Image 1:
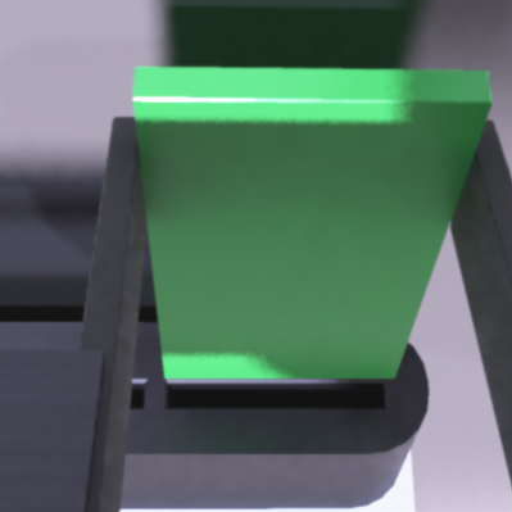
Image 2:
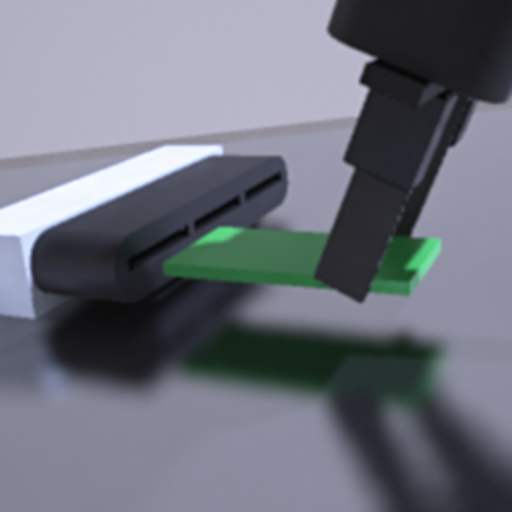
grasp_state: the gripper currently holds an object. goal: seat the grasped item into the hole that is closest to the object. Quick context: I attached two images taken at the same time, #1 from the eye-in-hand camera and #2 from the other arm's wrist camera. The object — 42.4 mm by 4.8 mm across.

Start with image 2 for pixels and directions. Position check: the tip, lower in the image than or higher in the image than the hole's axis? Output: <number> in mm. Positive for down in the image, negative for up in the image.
0.0
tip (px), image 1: (279,366)
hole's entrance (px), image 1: (276,394)
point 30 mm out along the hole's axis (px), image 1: (283,335)
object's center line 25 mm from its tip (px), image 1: (286,312)
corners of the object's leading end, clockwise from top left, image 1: (165,354), (393,354), (394,378), (164,378)
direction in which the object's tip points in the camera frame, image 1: [-0.04, 0.49, 0.87]
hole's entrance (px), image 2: (161,247)
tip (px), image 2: (193,249)
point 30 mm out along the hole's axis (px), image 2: (226,252)
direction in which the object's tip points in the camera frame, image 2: [-0.91, -0.01, 0.42]
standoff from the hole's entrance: 15.1 mm
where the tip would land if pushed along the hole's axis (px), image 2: (161,247)
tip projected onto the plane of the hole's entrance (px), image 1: (276,394)
